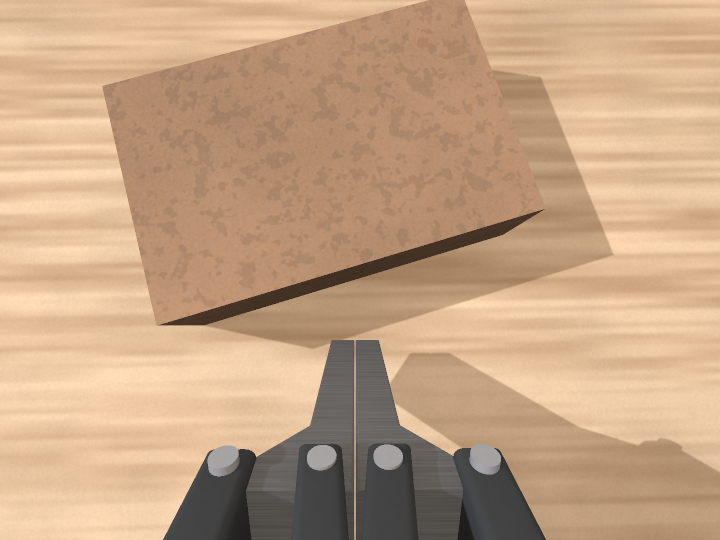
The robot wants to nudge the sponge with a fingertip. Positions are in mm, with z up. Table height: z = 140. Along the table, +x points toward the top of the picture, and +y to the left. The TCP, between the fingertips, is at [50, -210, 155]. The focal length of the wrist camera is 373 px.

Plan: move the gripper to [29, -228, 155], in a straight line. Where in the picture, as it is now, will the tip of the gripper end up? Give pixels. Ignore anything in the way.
[421, 447]

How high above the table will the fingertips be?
15 mm

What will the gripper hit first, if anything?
Nothing

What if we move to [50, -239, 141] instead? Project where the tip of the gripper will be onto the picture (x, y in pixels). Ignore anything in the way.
[448, 361]

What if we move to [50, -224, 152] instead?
[405, 365]
